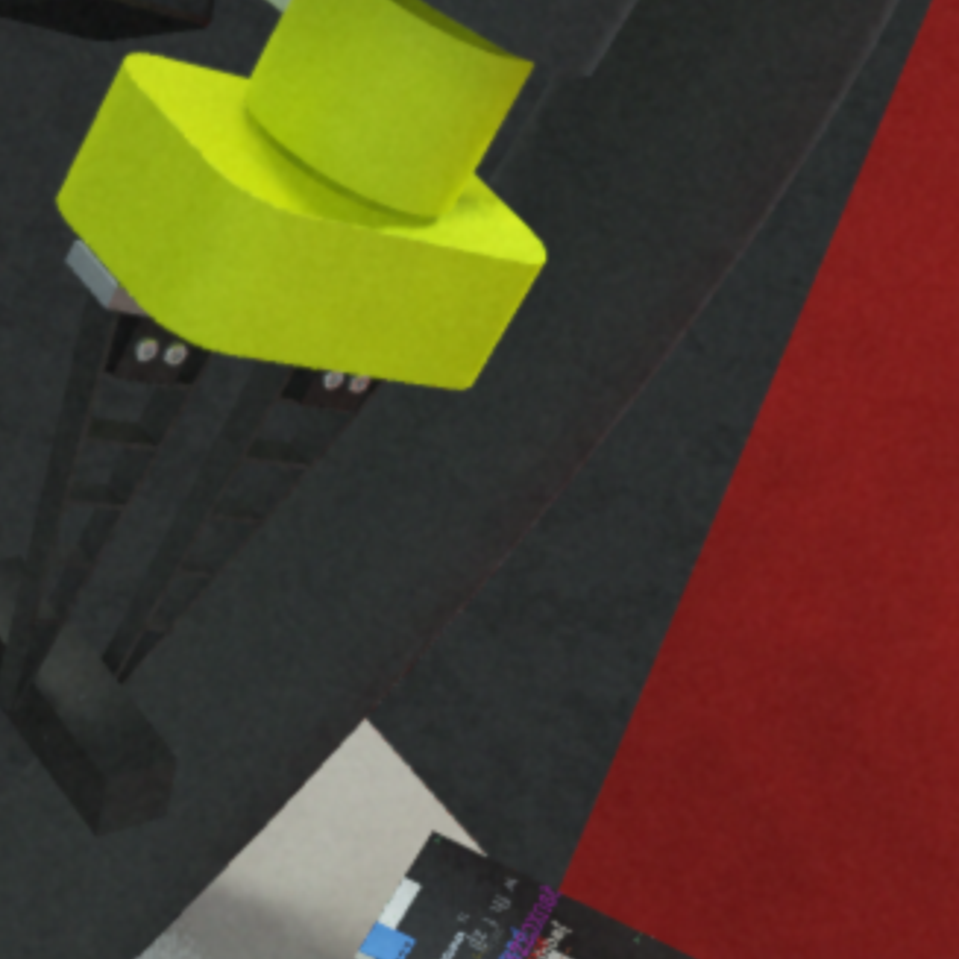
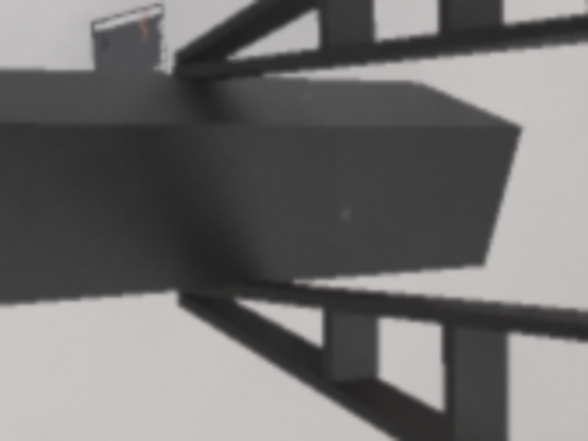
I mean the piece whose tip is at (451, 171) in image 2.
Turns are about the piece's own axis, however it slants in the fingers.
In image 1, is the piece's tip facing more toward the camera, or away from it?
Toward
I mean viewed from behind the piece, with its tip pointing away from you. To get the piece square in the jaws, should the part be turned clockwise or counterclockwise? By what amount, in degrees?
Counterclockwise, 21 deg
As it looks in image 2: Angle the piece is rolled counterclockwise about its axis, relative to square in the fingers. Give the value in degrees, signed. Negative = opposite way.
-21
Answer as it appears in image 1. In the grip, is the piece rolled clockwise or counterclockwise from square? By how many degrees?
Counterclockwise, 21 deg
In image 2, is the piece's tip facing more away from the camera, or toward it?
Away
